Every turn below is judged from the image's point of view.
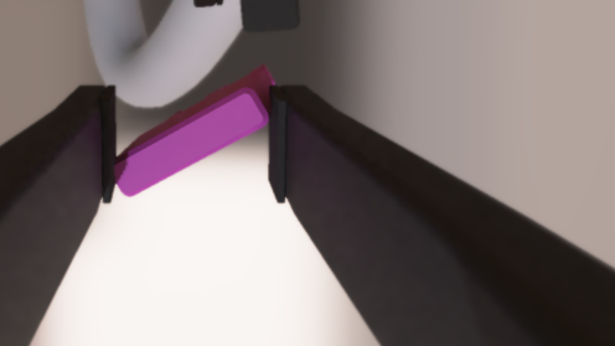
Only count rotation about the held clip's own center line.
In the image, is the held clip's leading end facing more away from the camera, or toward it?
away
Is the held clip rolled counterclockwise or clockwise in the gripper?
counterclockwise
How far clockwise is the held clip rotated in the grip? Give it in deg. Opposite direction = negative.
-31
